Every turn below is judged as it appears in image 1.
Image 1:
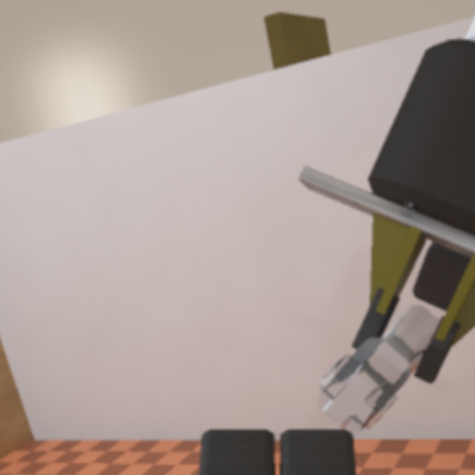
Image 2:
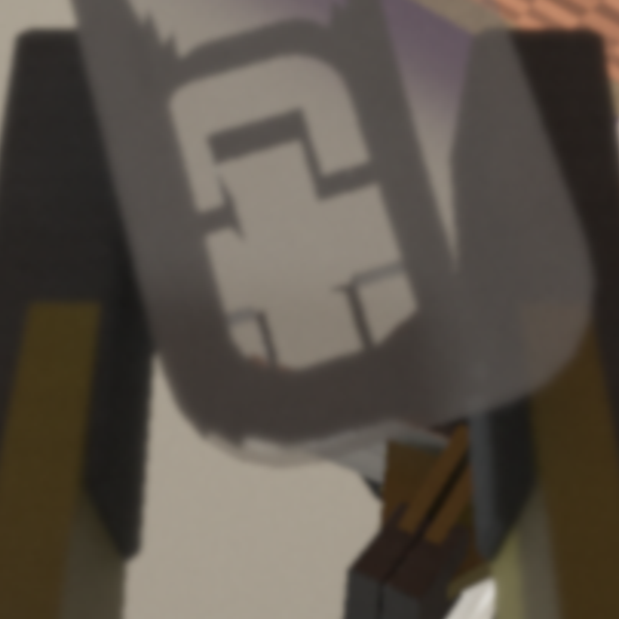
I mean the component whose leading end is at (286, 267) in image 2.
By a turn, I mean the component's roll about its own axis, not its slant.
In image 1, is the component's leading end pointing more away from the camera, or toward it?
toward
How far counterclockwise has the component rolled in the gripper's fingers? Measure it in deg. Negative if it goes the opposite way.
-17
